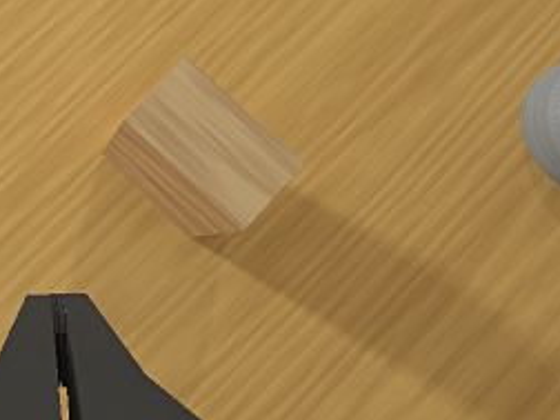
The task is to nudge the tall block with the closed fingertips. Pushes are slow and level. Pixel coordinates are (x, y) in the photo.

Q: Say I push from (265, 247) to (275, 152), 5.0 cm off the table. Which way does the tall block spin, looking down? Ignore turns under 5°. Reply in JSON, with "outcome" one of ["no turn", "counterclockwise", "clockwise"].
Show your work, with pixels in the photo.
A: In the photo, it goes mostly up.
The center of mass is at (187, 158). Projected to the push's height, it's at (196, 152).
The push's line passes right of the center of mass.
Pushing up, right of the center of mass, turns it counterclockwise.
Answer: {"outcome": "counterclockwise"}
